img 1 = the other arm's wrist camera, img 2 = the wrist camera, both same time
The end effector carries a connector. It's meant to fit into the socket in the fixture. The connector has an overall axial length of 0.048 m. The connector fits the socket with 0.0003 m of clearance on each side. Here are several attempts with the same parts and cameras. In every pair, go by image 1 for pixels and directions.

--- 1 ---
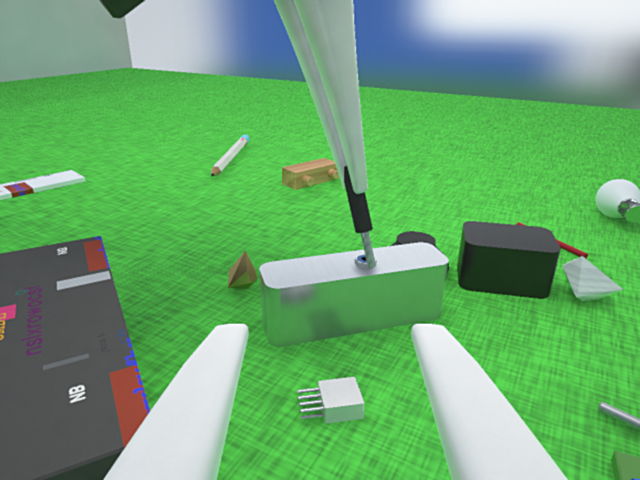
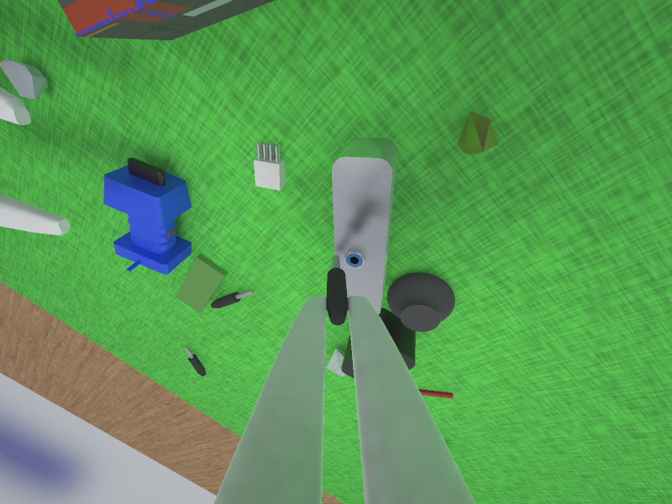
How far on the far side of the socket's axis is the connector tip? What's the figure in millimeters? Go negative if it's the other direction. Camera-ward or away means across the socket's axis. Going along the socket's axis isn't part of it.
-9

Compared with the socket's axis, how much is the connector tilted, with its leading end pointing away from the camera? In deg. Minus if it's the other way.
-10
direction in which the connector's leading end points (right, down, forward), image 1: [0.23, 0.94, 0.24]

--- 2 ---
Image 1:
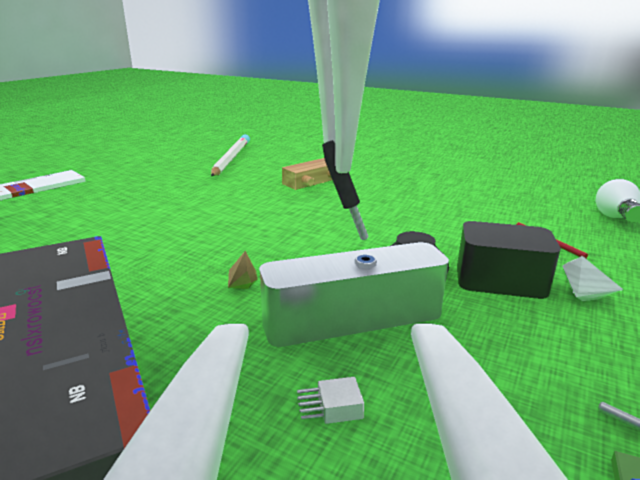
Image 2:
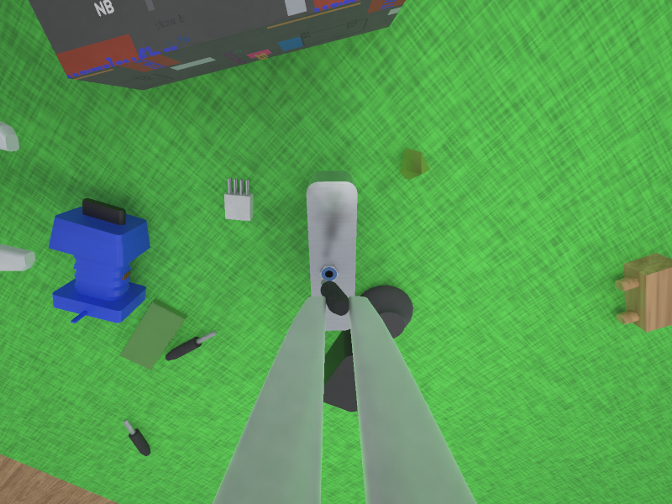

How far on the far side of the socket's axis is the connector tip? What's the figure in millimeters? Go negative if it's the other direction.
-3

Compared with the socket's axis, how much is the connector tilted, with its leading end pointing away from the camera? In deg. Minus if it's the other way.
0
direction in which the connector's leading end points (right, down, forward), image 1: [0.37, 0.86, 0.36]

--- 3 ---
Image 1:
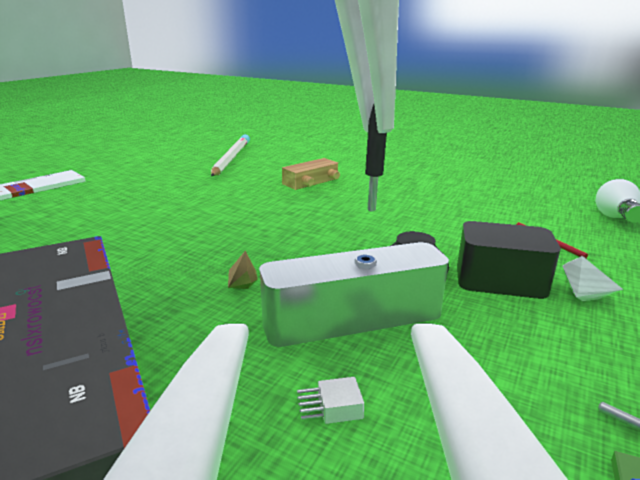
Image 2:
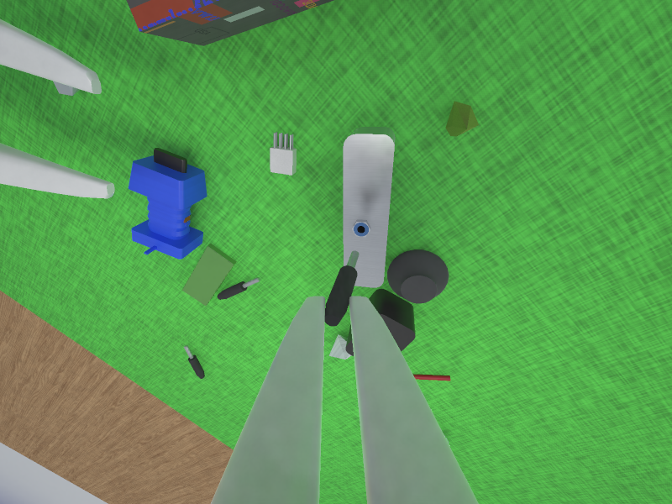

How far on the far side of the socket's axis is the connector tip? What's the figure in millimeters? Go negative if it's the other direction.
1

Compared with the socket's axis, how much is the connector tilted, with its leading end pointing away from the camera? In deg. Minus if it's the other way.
2
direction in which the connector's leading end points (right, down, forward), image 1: [-0.02, 0.88, 0.47]

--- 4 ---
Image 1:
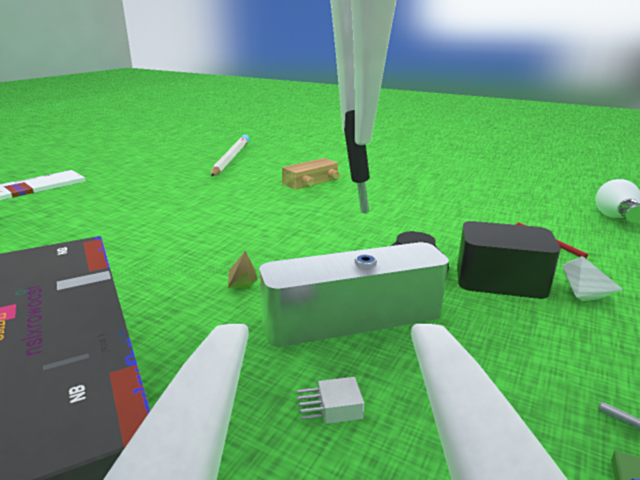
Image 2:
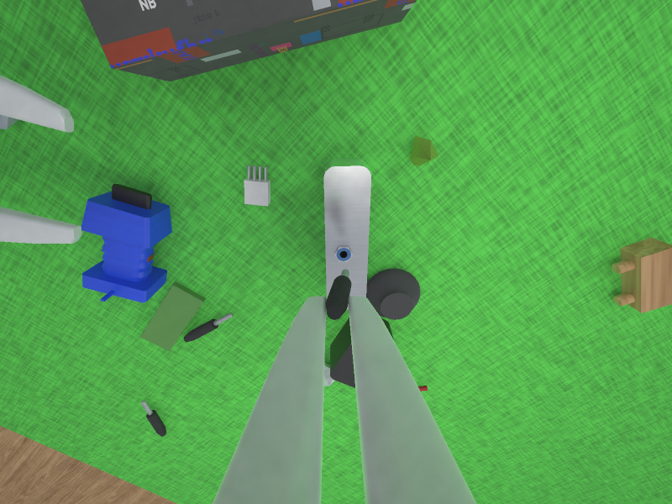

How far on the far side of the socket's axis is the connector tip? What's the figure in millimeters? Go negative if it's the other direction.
-1

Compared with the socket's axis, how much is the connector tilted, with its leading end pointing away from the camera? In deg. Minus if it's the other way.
12
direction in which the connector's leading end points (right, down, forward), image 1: [0.17, 0.80, 0.58]
